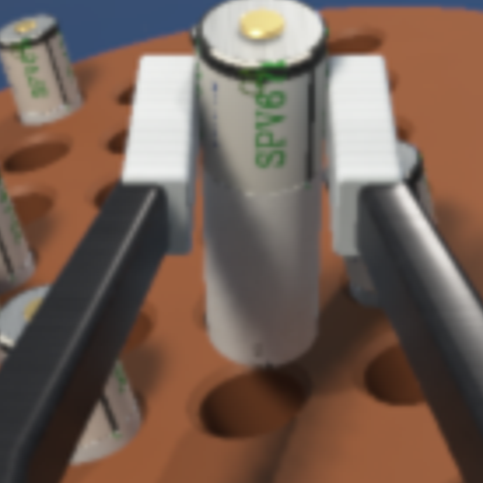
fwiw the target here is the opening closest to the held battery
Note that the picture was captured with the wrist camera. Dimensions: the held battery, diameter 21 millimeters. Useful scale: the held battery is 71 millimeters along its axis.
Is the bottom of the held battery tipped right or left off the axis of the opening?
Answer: Left
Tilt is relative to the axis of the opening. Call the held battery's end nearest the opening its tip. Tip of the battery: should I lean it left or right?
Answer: Right.
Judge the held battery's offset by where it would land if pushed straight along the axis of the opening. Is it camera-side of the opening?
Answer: No.
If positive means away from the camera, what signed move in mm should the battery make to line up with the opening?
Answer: -2.4 mm
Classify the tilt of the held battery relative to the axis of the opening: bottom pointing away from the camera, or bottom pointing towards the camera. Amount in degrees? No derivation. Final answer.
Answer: 13 degrees away
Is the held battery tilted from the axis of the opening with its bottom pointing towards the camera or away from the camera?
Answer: Away
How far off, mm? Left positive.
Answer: -6.5 mm
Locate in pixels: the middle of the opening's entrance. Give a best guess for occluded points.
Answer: (248, 396)
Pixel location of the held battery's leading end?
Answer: (262, 327)
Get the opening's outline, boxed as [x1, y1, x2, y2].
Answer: [196, 363, 302, 432]
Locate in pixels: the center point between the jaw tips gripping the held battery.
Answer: (262, 93)
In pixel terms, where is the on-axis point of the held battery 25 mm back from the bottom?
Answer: (262, 235)
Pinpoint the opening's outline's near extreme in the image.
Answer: (258, 429)
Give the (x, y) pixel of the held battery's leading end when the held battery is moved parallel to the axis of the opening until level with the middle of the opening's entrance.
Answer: (278, 380)
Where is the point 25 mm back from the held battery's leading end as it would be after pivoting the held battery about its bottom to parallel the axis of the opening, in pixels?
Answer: (231, 222)
